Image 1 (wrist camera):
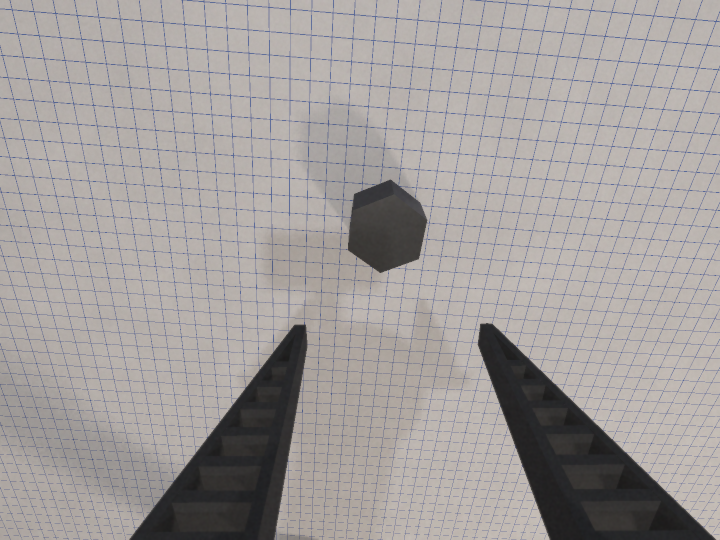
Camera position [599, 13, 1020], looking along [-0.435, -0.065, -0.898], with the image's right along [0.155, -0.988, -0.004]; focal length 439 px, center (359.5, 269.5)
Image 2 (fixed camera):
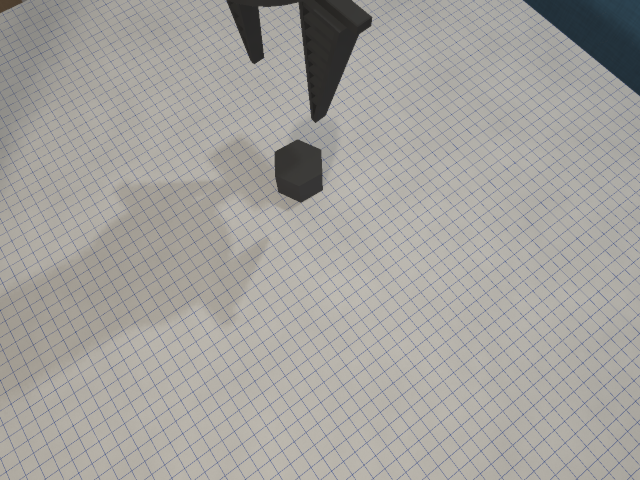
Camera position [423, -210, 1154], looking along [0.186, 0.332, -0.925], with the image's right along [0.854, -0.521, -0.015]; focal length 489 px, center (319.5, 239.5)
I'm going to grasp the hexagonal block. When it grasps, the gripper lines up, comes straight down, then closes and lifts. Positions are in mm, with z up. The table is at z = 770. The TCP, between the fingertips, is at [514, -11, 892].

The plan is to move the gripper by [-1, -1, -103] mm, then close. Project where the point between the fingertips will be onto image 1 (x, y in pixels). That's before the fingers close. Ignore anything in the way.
[382, 230]

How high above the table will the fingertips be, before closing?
19 mm

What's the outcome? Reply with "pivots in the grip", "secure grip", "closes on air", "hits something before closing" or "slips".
secure grip

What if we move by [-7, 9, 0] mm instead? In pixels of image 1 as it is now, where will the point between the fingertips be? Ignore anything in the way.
[364, 346]

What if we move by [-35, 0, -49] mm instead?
[372, 336]

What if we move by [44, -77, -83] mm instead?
[554, 182]

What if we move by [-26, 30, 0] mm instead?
[299, 382]

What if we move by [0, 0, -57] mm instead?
[385, 264]

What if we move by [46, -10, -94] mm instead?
[418, 153]

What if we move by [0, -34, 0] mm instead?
[488, 347]

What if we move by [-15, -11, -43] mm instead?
[403, 311]
